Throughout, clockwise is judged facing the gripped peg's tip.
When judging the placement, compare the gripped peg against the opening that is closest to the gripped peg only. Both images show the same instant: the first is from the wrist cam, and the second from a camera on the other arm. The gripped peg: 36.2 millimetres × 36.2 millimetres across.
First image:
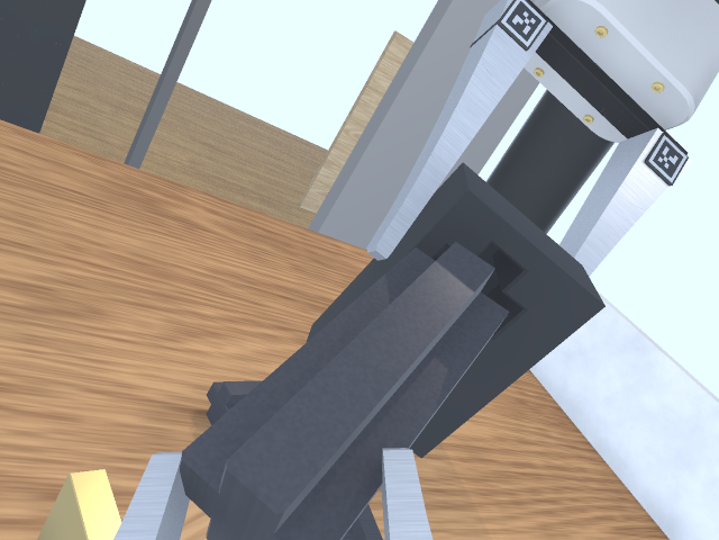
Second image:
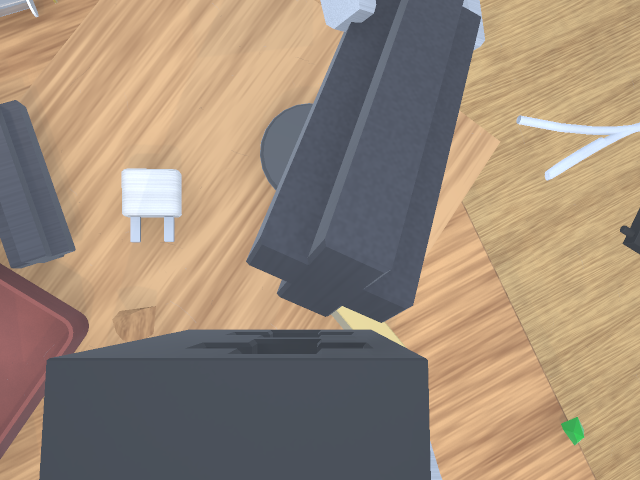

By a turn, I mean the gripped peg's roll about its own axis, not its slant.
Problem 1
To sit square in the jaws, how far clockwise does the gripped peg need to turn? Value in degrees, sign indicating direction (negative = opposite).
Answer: +19.5
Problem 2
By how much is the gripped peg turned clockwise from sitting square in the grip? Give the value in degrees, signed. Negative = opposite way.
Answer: -19.5
